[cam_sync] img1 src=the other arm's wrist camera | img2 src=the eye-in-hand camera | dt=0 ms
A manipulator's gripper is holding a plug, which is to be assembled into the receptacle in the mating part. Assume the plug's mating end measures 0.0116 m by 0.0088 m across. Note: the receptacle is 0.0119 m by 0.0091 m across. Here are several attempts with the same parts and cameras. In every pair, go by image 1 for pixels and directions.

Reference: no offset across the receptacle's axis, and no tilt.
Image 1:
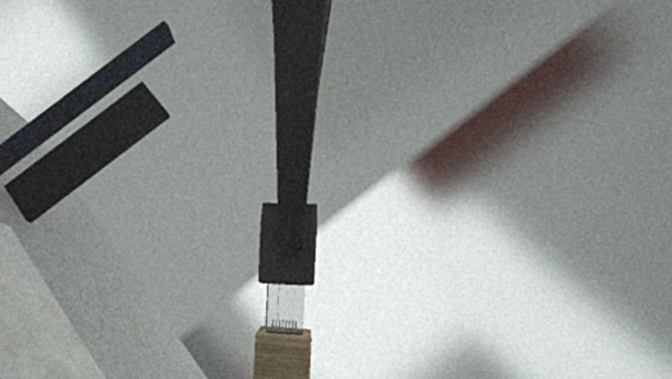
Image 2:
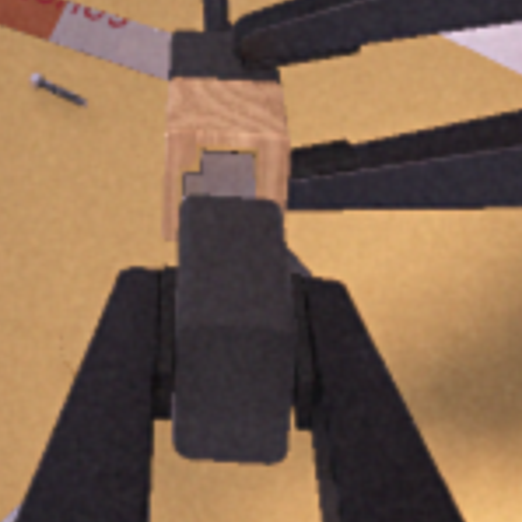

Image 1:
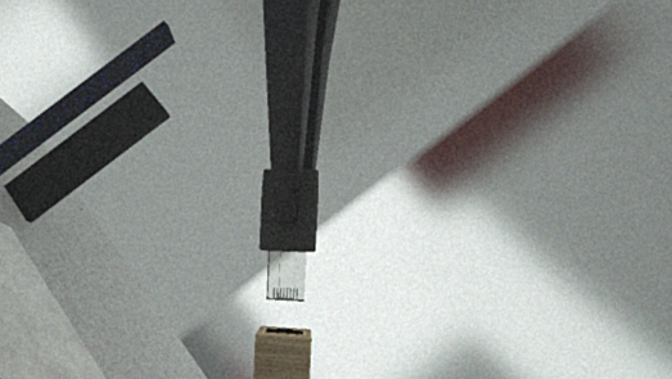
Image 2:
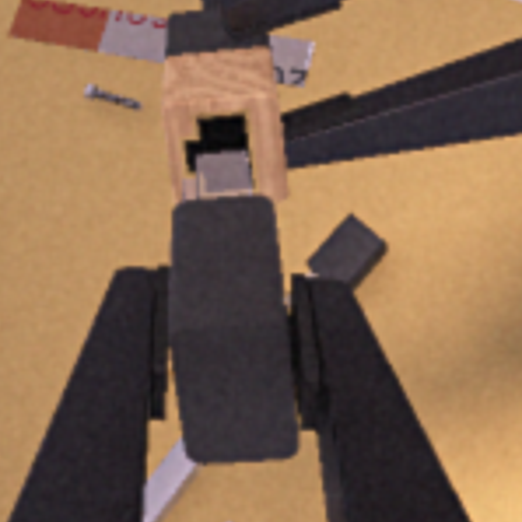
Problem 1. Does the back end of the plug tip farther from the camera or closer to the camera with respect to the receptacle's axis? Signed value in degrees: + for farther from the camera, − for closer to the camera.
0

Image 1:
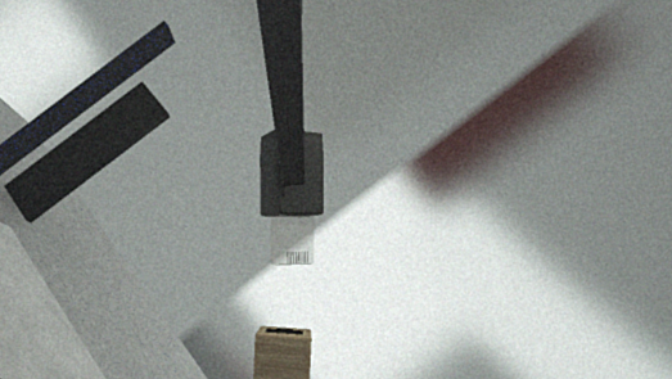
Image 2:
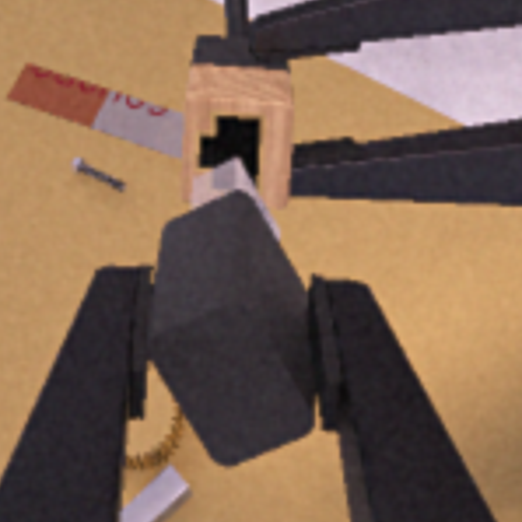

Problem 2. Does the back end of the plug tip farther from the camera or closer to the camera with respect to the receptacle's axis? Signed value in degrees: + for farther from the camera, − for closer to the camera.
0

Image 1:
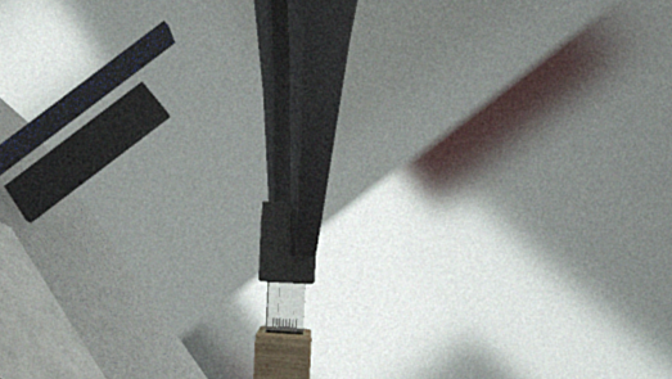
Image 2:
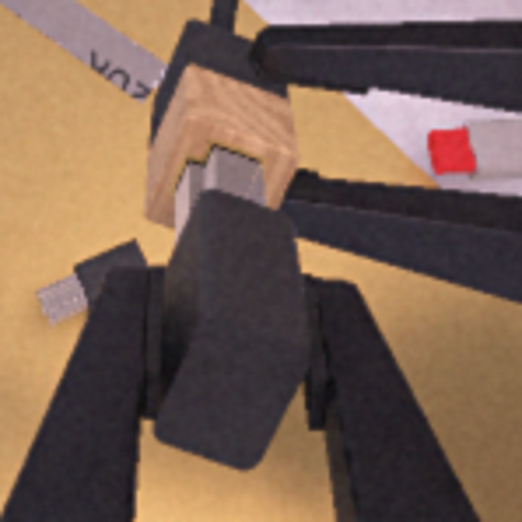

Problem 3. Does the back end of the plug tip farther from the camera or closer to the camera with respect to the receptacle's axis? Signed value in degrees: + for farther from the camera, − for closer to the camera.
0

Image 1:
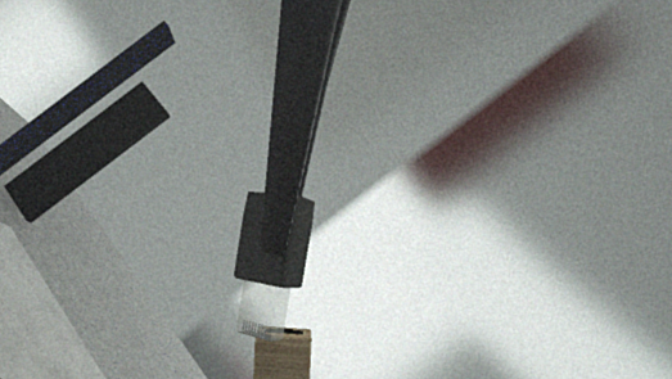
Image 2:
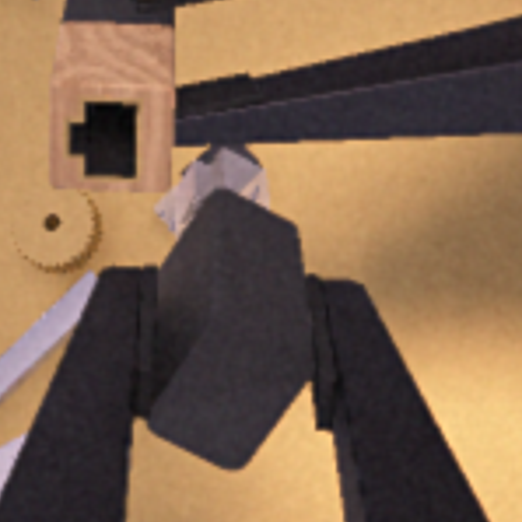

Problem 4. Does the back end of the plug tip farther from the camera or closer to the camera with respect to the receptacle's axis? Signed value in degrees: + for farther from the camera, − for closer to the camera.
1

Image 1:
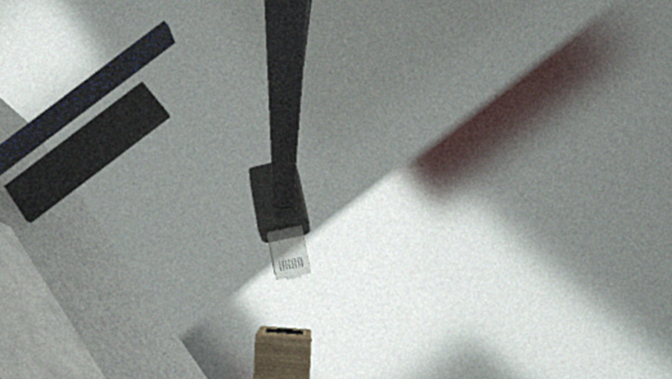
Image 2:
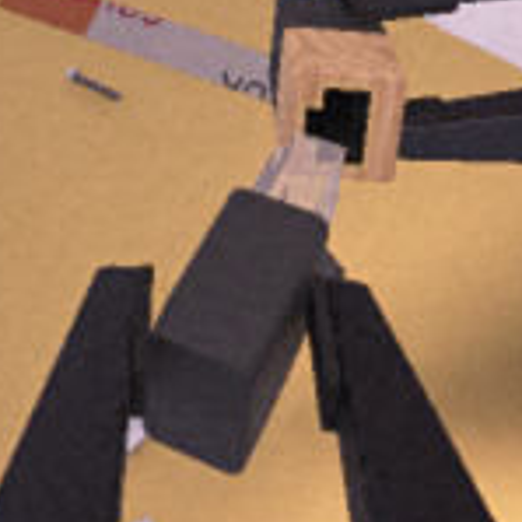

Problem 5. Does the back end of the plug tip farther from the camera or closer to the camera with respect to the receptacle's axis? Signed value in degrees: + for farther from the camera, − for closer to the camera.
23
